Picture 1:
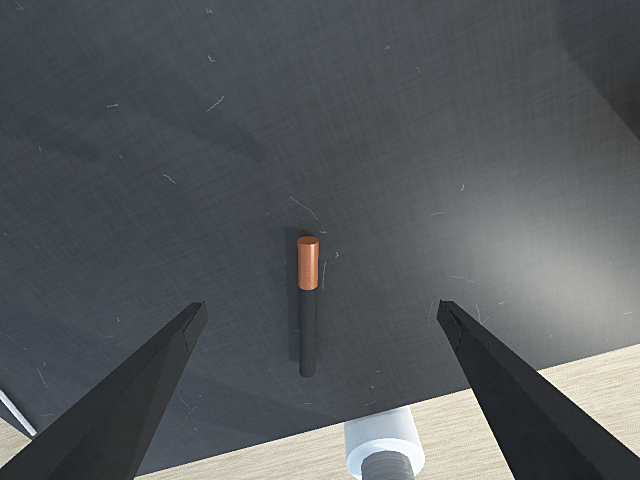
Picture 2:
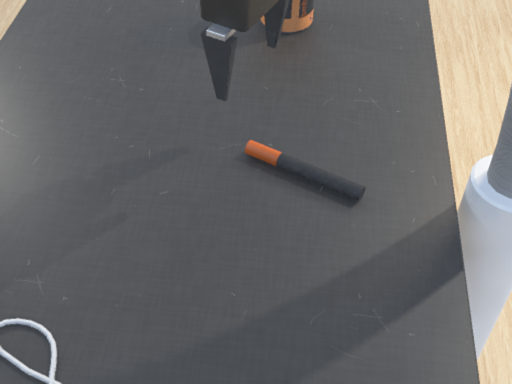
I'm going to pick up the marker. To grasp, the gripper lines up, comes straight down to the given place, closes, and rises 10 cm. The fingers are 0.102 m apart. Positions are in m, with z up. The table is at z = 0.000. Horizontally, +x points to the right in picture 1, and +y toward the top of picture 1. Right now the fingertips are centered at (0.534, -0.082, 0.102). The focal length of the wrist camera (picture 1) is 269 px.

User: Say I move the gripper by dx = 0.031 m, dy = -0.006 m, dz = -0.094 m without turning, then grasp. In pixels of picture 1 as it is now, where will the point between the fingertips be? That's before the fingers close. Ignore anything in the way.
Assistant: (361, 238)

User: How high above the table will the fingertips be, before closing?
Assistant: 0.008 m

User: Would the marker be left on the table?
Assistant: Yes

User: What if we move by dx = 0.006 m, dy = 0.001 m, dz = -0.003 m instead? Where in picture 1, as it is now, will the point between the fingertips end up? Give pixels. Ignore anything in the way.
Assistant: (336, 304)

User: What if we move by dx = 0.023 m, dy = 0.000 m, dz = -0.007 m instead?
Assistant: (372, 299)
